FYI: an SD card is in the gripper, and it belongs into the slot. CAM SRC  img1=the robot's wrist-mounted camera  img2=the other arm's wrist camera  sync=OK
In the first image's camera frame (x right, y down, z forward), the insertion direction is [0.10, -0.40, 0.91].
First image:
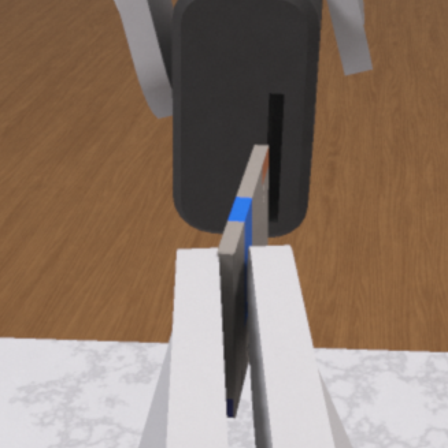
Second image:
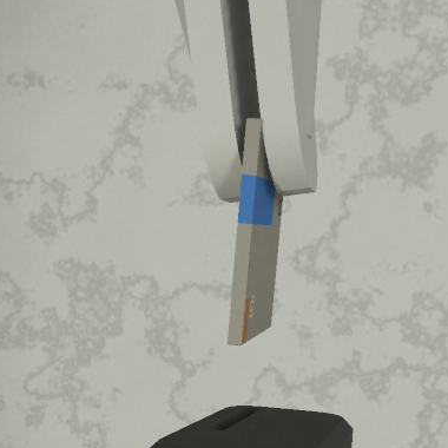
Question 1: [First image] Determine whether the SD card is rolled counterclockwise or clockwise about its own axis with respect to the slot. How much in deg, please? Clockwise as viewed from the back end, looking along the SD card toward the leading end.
counterclockwise, 2.3°

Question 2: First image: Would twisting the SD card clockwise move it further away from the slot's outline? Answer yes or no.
No

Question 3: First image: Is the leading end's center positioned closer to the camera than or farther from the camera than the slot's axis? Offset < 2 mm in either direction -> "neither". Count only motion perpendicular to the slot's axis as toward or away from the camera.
farther

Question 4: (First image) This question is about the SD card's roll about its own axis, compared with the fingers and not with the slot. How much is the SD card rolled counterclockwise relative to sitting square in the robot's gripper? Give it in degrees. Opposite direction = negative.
-0.5

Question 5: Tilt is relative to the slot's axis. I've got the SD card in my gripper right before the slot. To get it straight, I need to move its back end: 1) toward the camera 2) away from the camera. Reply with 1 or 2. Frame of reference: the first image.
2
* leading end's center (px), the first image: (261, 216)
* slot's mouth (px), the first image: (273, 159)
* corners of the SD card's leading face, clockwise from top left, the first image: (254, 144), (268, 145), (267, 284), (254, 282)
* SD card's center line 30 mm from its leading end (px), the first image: (229, 329)
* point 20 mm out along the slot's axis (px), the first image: (263, 226)
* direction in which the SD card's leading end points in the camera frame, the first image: [0.14, -0.33, 0.93]
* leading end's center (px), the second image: (251, 335)
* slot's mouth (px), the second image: (236, 417)
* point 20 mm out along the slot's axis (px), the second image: (244, 290)
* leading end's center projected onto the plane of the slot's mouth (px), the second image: (246, 415)
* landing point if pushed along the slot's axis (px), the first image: (268, 174)

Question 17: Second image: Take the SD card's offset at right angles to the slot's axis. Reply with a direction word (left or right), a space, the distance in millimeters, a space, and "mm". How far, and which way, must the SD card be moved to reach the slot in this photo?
left 1.4 mm

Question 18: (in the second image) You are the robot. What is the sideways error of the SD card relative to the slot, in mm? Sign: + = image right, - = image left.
+1.4 mm
